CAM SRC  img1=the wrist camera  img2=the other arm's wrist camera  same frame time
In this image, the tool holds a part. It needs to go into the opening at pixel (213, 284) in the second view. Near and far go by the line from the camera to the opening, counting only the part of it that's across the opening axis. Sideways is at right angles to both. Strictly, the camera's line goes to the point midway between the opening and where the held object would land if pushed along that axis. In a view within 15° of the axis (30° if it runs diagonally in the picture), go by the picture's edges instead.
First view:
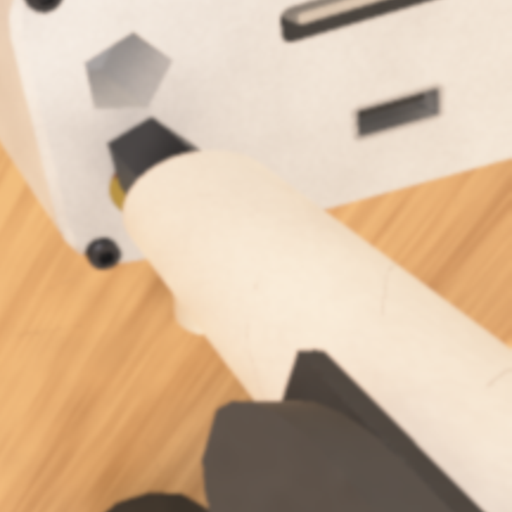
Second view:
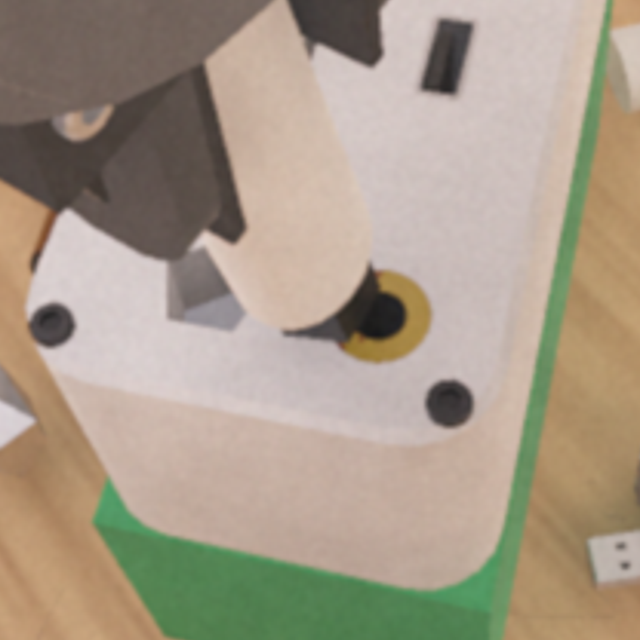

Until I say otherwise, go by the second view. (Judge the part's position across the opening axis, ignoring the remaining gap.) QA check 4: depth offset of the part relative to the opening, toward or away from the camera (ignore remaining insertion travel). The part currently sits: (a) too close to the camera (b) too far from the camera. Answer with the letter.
a
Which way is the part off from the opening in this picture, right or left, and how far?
Right, 12.8 mm
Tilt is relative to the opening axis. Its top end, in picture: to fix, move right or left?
right
